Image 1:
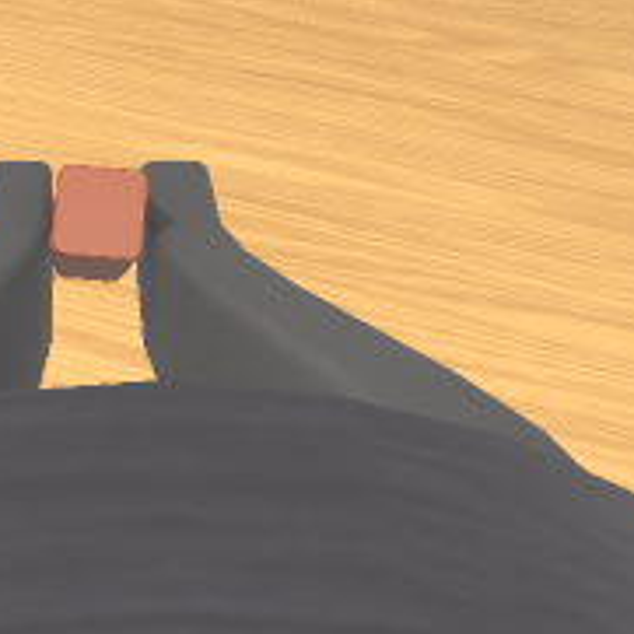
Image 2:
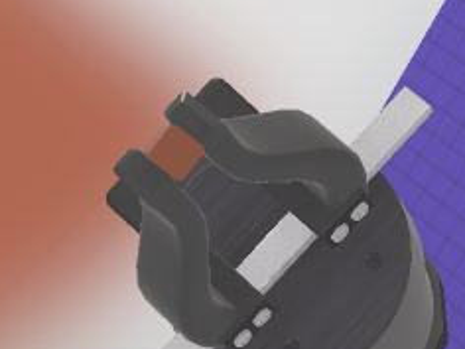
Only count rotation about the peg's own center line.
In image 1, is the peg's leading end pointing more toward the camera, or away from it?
Away

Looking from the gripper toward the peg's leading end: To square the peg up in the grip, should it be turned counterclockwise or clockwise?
Counterclockwise
